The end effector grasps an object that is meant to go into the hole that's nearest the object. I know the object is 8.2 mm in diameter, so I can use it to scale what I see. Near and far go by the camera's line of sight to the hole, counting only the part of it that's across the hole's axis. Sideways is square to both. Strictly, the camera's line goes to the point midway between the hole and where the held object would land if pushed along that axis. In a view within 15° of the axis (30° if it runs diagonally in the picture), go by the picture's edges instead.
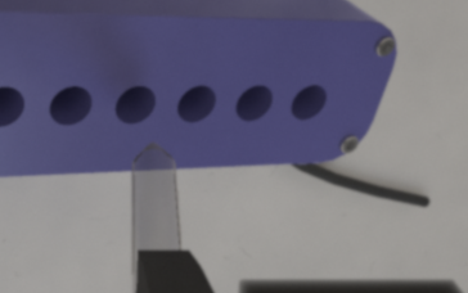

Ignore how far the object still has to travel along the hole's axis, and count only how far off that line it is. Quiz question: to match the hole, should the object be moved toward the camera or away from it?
Toward it
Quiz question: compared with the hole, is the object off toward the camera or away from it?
Away from it
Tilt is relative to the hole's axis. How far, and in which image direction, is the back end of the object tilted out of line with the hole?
18° to the left
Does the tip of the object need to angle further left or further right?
Further left
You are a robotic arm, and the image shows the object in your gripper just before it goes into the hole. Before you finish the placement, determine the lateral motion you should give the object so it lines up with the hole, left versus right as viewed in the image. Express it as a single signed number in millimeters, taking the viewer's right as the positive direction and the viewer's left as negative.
+2.2 mm
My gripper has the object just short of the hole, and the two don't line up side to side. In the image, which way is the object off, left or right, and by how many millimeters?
Left, 2.2 mm
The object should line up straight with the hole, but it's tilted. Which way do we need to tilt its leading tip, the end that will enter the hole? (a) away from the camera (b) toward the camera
b
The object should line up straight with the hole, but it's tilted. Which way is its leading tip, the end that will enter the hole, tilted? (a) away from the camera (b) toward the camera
a
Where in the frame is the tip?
[153, 146]
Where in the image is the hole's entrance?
[135, 105]
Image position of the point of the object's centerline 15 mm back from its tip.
[154, 191]
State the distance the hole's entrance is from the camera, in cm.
17.2 cm
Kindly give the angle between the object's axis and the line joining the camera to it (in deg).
33°
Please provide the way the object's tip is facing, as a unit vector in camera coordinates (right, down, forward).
[0.06, -0.51, 0.86]
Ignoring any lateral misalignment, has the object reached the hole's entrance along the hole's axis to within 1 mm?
no
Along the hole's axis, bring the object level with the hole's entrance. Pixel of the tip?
[134, 121]
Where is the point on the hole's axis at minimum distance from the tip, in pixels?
[154, 129]
